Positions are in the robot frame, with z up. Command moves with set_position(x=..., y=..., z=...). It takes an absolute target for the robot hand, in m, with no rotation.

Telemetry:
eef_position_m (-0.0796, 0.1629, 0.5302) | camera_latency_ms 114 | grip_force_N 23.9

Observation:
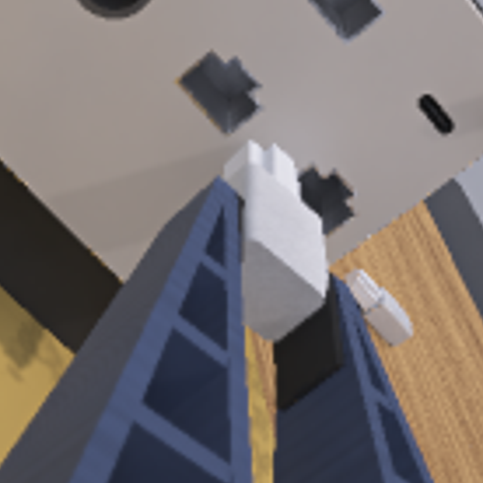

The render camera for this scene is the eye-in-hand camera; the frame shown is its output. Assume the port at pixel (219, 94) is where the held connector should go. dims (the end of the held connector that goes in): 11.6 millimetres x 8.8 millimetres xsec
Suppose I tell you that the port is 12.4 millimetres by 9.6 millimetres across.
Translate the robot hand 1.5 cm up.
set_position(x=-0.0796, y=0.1629, z=0.5452)
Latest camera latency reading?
114 ms
